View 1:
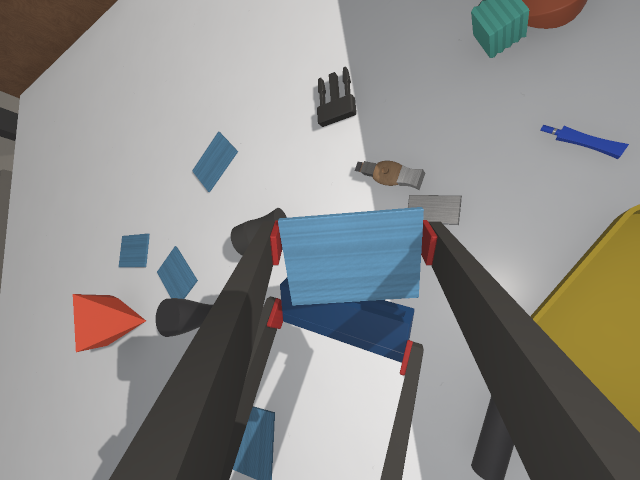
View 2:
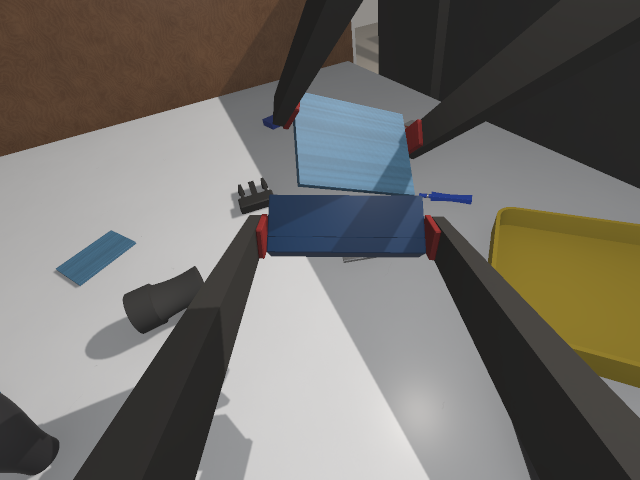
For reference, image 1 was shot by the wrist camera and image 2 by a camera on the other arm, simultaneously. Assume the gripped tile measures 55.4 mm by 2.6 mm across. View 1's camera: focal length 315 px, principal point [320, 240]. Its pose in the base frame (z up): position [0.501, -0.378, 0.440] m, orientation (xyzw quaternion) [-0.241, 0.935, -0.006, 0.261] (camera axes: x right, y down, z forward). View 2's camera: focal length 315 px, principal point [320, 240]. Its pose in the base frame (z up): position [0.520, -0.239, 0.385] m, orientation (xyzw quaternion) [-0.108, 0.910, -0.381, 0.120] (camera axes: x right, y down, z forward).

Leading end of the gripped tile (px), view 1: [354, 300]
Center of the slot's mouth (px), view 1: [343, 296]
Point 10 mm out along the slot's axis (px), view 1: [343, 278]
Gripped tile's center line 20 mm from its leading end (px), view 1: [352, 261]
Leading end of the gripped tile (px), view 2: [360, 191]
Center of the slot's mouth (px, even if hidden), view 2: [344, 199]
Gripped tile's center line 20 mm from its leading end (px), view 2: [355, 148]
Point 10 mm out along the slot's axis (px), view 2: [344, 177]
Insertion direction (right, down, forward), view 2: [-0.01, 0.97, -0.22]
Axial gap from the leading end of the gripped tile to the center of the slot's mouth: 2.5 mm
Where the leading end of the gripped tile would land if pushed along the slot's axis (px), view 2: [361, 197]
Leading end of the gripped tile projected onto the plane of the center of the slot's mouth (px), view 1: [354, 304]

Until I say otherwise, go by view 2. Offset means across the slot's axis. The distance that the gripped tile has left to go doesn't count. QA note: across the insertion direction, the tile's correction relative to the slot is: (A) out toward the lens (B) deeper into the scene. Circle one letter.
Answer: B

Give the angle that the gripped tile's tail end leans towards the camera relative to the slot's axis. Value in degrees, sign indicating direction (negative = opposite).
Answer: 1

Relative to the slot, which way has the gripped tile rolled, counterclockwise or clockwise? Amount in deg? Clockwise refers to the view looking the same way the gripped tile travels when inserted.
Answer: 24° counterclockwise

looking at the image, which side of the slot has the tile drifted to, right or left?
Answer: right

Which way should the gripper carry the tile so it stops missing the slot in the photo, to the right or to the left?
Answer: It should carry it to the left.

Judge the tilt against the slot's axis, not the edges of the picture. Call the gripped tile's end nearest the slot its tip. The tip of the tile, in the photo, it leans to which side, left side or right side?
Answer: right

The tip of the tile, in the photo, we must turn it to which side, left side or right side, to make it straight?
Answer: left
